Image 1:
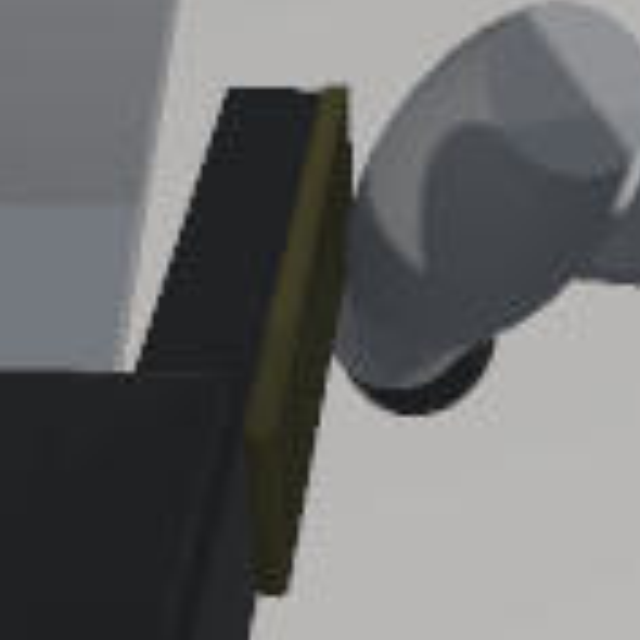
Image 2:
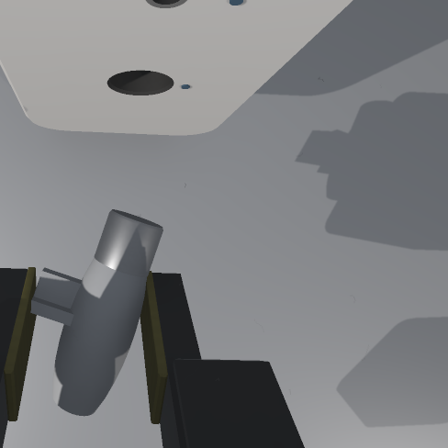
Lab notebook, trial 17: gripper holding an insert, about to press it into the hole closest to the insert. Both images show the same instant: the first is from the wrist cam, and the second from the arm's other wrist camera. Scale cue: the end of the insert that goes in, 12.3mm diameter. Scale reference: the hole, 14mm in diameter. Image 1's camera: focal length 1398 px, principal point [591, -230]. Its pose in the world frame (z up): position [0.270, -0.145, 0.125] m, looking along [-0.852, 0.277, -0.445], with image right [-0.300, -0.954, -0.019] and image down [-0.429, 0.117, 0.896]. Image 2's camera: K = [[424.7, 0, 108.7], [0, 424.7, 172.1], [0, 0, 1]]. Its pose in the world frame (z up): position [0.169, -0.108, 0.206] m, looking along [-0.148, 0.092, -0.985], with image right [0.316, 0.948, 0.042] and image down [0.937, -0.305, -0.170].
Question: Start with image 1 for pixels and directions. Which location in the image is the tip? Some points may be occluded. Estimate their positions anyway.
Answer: [394, 305]
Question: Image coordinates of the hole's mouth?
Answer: [418, 328]
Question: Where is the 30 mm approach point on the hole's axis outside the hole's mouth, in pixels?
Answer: [394, 293]
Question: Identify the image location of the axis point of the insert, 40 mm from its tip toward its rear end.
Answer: [562, 98]
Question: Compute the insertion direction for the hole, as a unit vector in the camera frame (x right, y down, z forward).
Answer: [-0.05, 0.44, 0.90]
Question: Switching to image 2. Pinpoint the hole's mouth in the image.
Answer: [140, 83]
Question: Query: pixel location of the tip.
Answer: [137, 218]
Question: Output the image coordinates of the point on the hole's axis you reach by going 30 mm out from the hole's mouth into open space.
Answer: [137, 214]
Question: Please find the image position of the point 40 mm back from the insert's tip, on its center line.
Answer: [77, 393]
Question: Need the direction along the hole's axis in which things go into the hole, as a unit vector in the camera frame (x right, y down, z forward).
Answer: [0.03, -0.98, 0.17]
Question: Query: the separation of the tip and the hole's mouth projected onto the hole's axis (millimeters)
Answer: 31 mm
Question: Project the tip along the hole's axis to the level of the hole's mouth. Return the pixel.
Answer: [140, 82]
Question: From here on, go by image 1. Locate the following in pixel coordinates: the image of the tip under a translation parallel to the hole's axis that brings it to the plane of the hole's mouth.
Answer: [419, 338]
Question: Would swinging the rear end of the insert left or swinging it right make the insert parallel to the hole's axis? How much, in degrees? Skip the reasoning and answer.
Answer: left, 17°
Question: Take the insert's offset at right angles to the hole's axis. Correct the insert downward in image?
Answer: No
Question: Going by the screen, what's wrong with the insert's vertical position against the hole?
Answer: It's low
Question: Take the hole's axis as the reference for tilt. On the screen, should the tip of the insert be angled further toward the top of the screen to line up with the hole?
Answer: Yes
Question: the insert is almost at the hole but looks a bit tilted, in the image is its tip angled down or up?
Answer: its tip is angled down.
